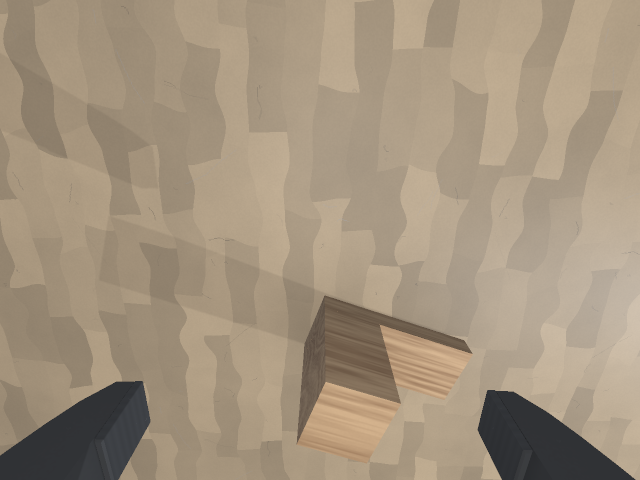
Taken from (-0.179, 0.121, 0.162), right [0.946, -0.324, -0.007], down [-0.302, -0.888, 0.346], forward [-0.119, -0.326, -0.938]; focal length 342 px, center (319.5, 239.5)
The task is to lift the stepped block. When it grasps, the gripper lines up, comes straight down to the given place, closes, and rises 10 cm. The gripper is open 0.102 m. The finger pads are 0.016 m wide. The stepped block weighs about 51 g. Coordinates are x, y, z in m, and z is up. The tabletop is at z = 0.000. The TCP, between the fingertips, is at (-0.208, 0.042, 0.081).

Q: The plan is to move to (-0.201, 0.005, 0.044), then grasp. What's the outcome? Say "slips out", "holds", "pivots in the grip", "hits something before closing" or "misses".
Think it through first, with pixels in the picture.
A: Open fingertips: (245, 392) and (476, 398)
Their height above the table: 0.044 m
Way in: clear.
The fingers overlap it by 0.019 m from their tips.
Width at the pads: 0.035 m
Once gripped, the pads press on it about 5° from head-on.
Weight: about 51 g
Center of mass: (362, 364), 0.013 m horizontally from the middle of where it's gripped
The pads can hold that.
Answer: holds

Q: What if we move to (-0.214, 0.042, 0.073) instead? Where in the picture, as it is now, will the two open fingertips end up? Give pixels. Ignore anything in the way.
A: (144, 385) and (452, 392)

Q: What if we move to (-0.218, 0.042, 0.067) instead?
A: (142, 376) and (436, 383)

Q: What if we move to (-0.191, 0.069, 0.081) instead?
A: (156, 315) and (527, 325)

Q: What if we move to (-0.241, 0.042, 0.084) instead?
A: (51, 433) and (380, 441)

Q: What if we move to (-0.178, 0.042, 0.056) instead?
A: (255, 326) and (536, 333)

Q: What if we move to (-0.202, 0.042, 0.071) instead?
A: (179, 371) and (487, 379)

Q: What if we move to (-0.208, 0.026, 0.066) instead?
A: (190, 401) and (470, 408)

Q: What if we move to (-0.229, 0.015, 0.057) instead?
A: (164, 416) and (416, 422)
